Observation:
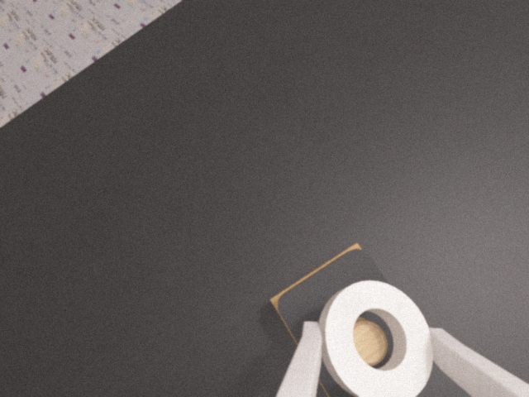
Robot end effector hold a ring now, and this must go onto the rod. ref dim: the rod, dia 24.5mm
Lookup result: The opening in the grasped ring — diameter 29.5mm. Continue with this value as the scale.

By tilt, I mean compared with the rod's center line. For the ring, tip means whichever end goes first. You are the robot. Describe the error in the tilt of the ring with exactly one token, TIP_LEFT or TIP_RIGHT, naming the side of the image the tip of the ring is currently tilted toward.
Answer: TIP_LEFT
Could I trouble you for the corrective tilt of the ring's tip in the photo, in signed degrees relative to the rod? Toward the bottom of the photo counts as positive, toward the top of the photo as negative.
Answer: -12°
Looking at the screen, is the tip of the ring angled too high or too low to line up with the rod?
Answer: Too low
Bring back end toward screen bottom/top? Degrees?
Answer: Toward screen bottom, 12°
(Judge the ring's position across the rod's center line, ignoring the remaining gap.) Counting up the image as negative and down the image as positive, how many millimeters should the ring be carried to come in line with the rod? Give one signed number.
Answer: +5 mm
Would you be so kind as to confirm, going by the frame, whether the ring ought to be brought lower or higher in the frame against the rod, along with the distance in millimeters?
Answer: Lower, 5 mm
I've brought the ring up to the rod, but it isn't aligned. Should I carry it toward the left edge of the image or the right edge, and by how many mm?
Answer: The right edge, 2 mm
